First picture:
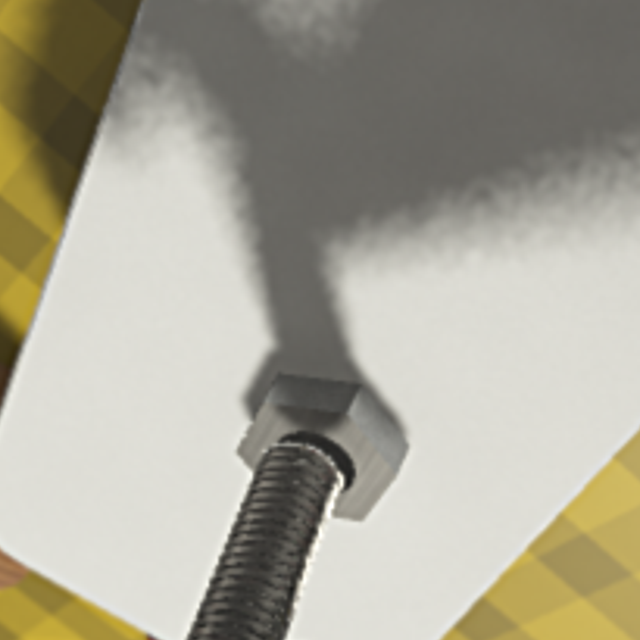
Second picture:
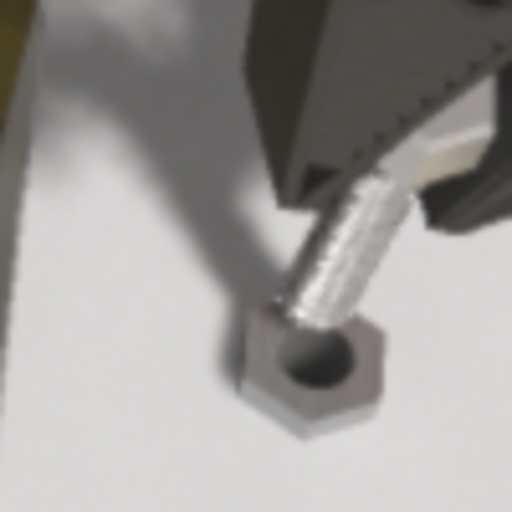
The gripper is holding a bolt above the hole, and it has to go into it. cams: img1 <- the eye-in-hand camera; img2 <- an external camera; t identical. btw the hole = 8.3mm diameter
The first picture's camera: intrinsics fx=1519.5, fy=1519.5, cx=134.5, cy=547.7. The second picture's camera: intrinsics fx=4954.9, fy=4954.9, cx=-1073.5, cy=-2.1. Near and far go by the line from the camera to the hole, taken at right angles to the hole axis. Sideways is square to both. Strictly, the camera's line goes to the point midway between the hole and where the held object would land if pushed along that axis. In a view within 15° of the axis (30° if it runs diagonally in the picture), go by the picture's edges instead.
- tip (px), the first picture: (301, 470)
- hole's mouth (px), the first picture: (314, 463)
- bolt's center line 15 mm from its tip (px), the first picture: (252, 595)
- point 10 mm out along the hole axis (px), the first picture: (278, 537)
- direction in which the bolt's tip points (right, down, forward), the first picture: [0.34, -0.75, 0.57]
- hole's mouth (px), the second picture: (315, 355)
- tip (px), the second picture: (315, 297)
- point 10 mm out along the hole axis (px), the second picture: (333, 308)
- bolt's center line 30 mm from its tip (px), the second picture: (394, 155)
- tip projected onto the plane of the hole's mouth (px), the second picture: (306, 320)
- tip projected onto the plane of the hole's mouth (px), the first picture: (318, 434)

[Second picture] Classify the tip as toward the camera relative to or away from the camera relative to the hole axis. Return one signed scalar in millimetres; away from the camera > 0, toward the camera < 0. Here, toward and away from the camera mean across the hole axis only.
3.5

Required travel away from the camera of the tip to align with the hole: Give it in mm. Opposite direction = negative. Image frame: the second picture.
-3.5

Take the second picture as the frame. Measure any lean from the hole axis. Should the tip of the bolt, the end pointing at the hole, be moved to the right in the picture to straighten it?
Yes

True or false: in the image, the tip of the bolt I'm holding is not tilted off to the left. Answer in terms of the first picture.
False
